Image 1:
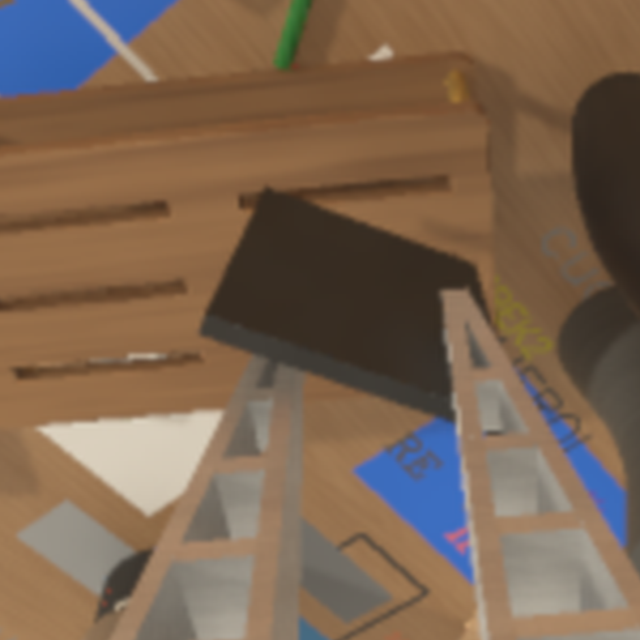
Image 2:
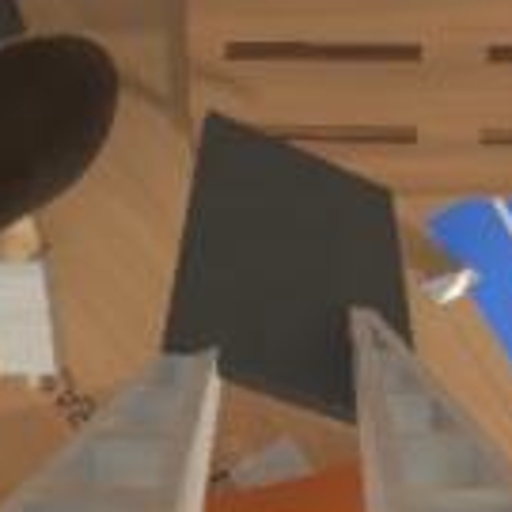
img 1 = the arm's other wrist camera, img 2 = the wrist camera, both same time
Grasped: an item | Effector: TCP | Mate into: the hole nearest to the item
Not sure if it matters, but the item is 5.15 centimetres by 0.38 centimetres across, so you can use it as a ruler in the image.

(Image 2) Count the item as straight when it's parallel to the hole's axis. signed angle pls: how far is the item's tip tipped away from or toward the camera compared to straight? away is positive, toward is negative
-13°
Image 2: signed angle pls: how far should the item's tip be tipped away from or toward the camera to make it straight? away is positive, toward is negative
+13°
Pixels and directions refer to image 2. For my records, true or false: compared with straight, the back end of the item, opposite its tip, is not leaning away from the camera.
False
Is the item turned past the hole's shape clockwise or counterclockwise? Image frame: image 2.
clockwise
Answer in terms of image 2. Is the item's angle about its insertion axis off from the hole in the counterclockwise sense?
No.
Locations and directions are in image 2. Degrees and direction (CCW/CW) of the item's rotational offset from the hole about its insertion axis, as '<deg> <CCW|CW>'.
26 CW
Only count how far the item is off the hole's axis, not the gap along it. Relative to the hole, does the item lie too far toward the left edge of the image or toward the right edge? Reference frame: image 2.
It lies too far toward the left edge.
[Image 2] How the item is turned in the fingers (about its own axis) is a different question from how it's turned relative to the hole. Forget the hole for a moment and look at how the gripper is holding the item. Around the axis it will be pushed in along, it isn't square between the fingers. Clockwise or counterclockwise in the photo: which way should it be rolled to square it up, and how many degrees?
counterclockwise, 26 degrees
